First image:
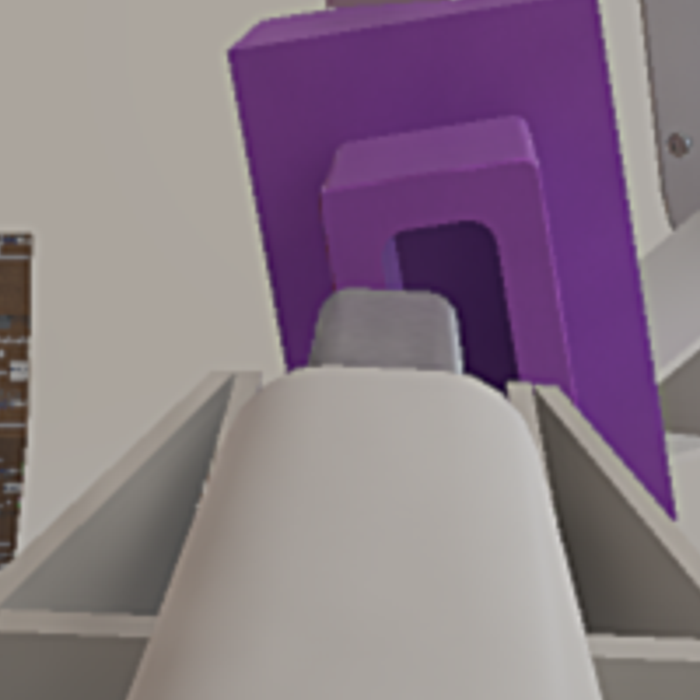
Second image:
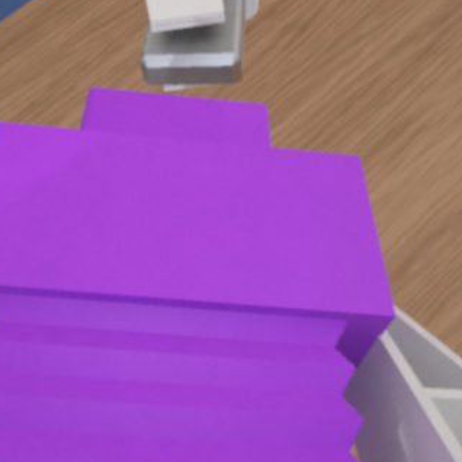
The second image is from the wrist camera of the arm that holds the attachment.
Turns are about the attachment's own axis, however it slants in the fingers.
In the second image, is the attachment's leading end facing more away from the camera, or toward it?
Away
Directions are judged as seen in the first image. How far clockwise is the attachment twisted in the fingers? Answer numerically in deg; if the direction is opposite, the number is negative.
-2
